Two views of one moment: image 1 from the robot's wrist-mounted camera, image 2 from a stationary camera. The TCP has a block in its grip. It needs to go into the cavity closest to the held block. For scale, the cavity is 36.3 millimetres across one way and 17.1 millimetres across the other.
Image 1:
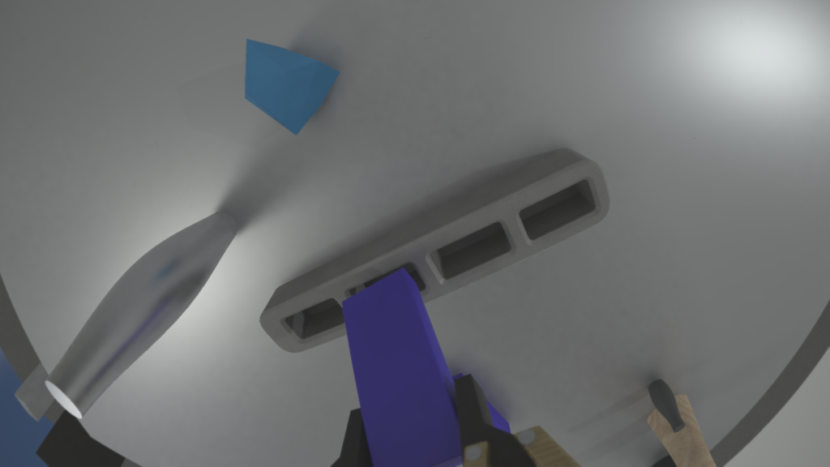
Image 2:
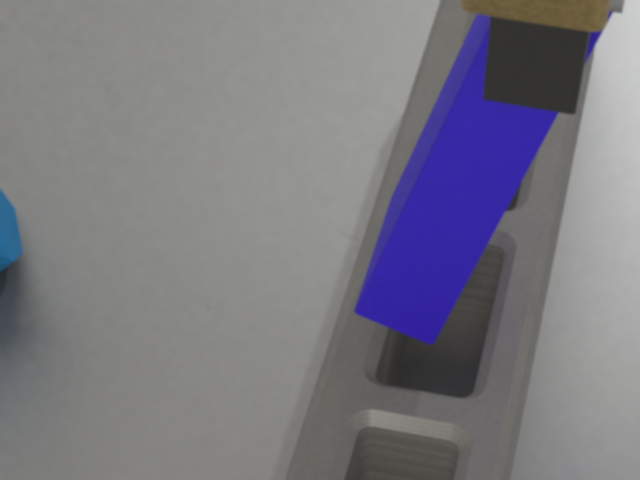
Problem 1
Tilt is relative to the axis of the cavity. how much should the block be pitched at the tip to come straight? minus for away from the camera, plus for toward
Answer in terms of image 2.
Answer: -5°
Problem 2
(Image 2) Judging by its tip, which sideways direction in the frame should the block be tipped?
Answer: Right
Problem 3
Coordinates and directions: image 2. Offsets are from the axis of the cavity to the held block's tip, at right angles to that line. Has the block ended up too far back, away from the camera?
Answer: Yes
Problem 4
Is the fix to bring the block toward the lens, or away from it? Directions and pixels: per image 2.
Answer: Toward the lens, 1.2 mm.
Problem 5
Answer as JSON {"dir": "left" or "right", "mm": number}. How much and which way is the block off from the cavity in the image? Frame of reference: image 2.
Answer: {"dir": "left", "mm": 5.6}
